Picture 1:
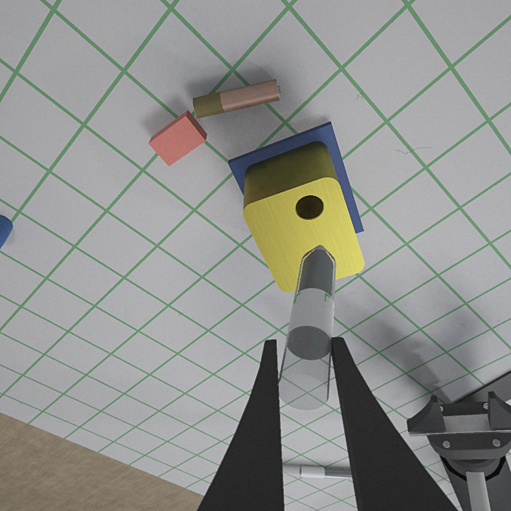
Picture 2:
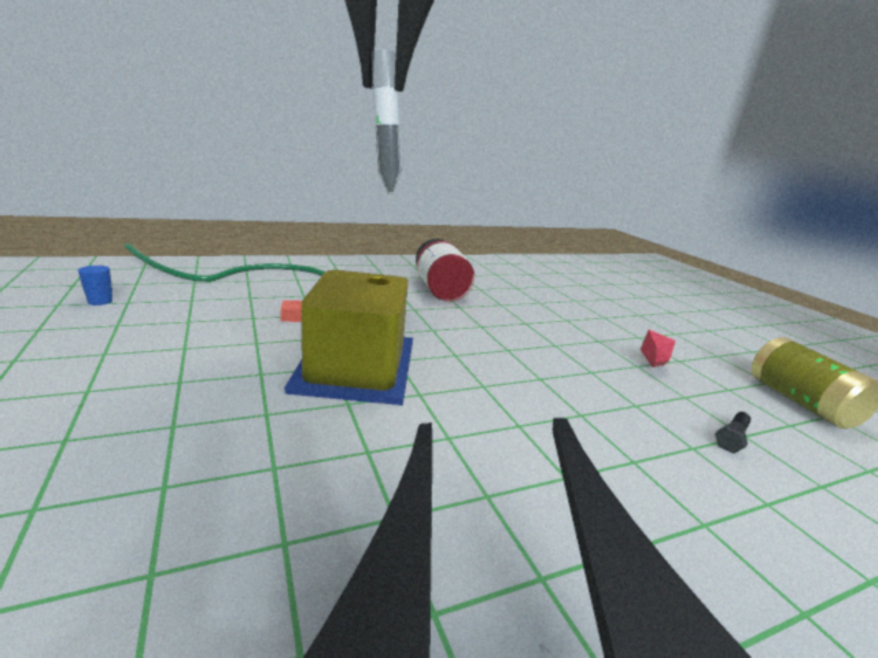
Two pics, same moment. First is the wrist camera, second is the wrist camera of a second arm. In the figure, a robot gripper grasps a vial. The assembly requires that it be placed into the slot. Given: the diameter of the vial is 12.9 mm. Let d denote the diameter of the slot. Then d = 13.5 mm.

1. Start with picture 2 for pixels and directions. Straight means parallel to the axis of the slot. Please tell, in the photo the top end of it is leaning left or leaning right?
left

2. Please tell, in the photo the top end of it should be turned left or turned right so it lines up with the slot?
right

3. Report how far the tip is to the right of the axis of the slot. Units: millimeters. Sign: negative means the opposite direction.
4

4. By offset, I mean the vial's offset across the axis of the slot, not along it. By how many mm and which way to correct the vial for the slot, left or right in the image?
4 mm left

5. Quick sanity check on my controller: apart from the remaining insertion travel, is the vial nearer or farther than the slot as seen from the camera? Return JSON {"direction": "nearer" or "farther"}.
{"direction": "farther"}

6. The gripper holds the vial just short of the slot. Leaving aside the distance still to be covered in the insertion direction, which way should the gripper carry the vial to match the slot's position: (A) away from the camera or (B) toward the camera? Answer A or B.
B

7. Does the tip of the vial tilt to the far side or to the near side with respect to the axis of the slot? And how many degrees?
10° to the near side

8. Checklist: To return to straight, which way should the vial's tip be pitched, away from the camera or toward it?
The tip should be pitched 10° away from the camera.
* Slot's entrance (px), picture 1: (309, 207)
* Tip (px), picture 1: (320, 248)
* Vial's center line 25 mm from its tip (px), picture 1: (315, 285)
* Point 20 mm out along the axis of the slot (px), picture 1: (313, 230)
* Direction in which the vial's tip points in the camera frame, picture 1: [0.19, -0.52, 0.83]
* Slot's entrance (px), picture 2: (378, 280)
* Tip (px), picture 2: (390, 193)
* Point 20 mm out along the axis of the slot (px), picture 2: (380, 247)
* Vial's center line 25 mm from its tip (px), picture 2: (388, 146)
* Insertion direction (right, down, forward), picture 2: [-0.11, 0.91, 0.40]
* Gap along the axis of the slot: 49 mm
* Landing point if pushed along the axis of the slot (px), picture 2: (385, 275)
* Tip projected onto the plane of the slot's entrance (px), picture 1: (308, 187)

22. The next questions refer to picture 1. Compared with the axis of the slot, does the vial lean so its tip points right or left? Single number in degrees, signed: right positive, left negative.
9
